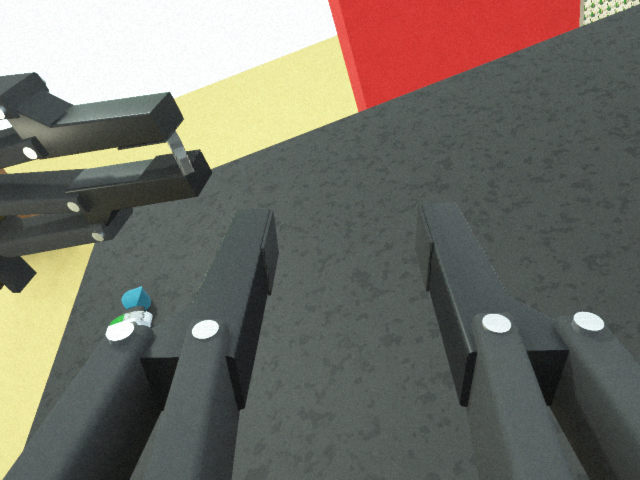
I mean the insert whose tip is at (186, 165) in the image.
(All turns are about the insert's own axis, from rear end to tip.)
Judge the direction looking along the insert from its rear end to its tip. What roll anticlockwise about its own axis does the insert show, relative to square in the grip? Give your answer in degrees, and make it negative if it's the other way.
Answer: 5
